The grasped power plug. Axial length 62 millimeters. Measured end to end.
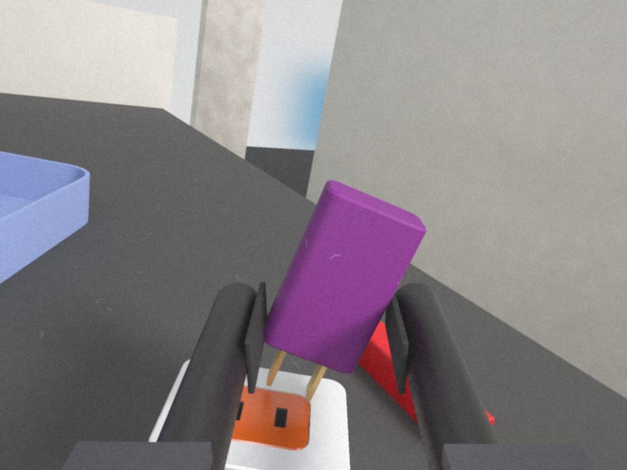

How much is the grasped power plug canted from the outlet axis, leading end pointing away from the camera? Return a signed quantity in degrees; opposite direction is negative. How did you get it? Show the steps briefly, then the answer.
If it were straight, the grasped power plug would be seen about 54° from end-on
It's seen about 57° from end-on
Its rear end leans 57 - 54 = 3° away from the camera, so its leading end points toward the camera
Answer: -3
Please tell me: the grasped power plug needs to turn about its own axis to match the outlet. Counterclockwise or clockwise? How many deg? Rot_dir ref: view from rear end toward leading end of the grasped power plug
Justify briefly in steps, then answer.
Across its leading end, its midline runs from (266, 379) to (310, 395)
Matched to the outlet, that would run from (266, 379) to (310, 395)
So it's rolled about 0°
Answer: 0 degrees
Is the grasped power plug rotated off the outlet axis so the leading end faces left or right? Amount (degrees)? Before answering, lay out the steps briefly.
Leading end at (288, 387)
50 mm back along its center line: (357, 243)
If it were straight, that would be at (319, 234)
The difference has a component of 39.9 px right
At about 3.68 px/mm, that's 39.9 / 3.68 = 10.8 mm
Its rear end leans asin(10.8 / 50) = 12° that way, so its leading end points left
Answer: left, 12 degrees
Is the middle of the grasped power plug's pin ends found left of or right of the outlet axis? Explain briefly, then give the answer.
Leading end at (288, 387), outlet at (258, 413)
Gap along the axis ≈ 1.7 mm
Pushed straight in, it lands at (287, 392)
Its miss has a component of 24.4 px right
Scale that way ≈ 3.43 px/mm
Offset = 24.4 / 3.43 = 7.1 mm
Answer: right
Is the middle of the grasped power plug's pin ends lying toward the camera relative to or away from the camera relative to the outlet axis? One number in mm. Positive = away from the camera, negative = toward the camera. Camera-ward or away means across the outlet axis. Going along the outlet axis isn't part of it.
11.9
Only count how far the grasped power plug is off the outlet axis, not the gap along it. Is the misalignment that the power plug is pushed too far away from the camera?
Yes
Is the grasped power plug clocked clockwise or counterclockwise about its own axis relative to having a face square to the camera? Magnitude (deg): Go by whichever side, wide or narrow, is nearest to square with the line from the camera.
counterclockwise, 12 degrees
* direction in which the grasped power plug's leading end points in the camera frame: [-0.39, 0.87, 0.29]
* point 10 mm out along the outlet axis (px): (263, 384)
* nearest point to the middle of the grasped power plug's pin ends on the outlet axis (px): (259, 408)
